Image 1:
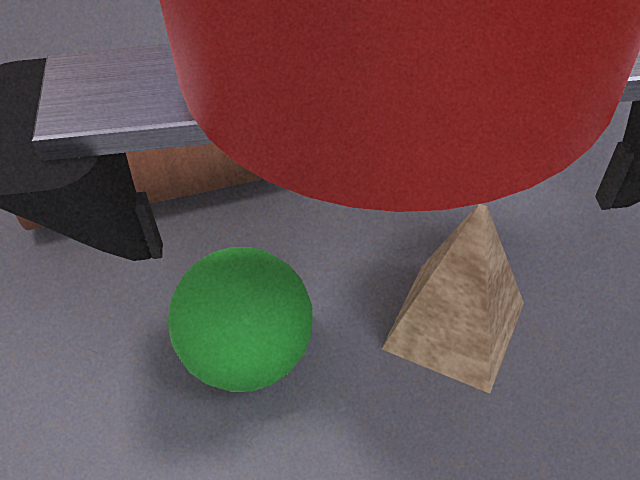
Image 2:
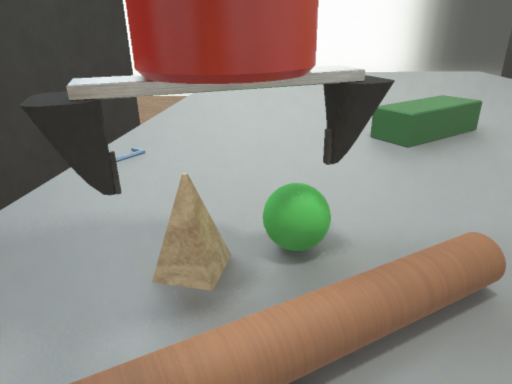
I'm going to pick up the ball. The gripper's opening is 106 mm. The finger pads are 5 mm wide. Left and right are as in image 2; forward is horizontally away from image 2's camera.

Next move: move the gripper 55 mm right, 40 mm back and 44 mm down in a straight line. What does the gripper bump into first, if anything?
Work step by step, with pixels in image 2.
Path of the gripper's tip: (231, 177) to (350, 298)
Height above the table: 50 mm to 5 mm
After 67 mm, a finger hits the rod at (440, 246).
Answer: The rod
